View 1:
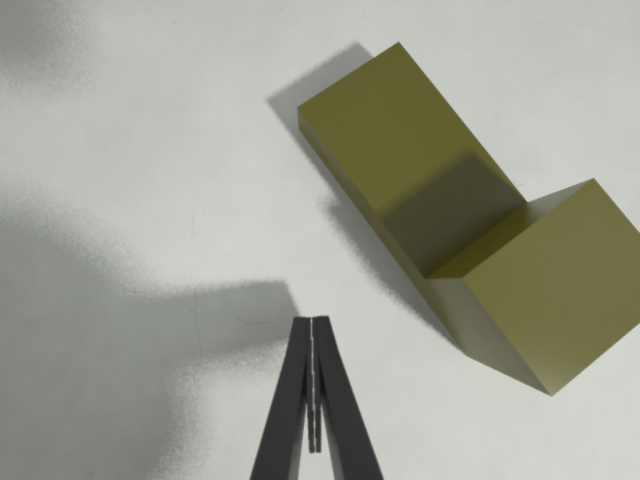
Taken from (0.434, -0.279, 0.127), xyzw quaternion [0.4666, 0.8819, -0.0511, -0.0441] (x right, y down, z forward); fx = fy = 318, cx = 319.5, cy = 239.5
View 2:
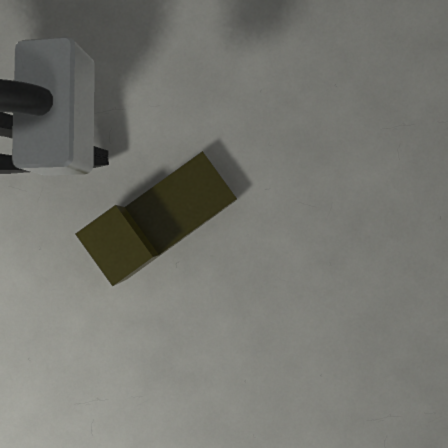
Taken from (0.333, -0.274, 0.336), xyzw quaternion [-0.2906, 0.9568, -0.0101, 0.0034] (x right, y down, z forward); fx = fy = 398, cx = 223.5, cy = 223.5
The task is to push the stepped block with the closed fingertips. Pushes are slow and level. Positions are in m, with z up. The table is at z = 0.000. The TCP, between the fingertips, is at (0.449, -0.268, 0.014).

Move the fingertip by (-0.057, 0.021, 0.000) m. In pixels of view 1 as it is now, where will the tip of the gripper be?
(446, 235)

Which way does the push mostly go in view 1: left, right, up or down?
right

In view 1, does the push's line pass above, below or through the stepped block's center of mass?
Through it

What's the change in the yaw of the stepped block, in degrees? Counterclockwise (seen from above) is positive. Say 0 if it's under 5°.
0
